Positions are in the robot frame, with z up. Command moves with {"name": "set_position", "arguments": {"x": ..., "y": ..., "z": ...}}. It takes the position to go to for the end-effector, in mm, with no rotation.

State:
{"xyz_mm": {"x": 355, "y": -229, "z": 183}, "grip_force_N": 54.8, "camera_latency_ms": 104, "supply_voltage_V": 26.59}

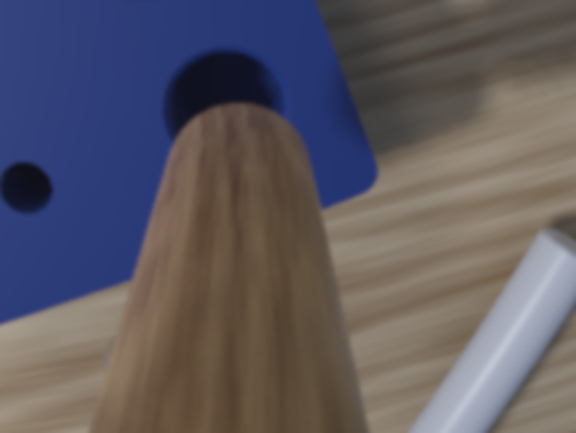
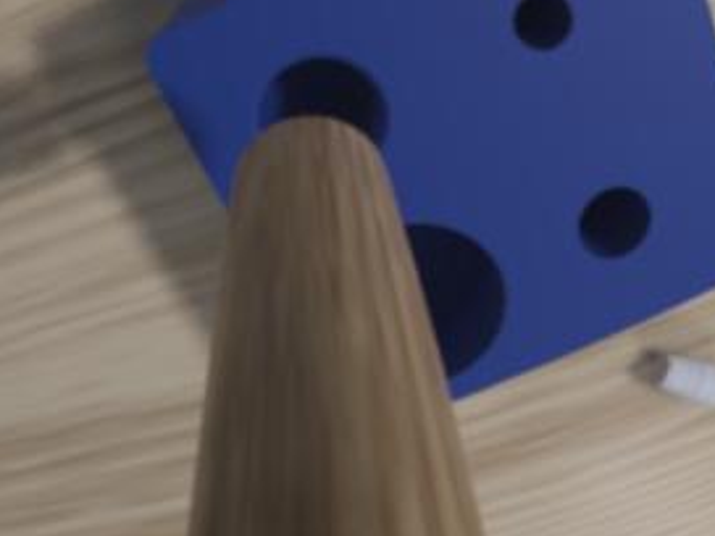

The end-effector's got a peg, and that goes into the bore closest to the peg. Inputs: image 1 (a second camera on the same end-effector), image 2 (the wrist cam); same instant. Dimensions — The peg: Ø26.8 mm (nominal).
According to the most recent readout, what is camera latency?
104 ms
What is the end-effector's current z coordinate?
183
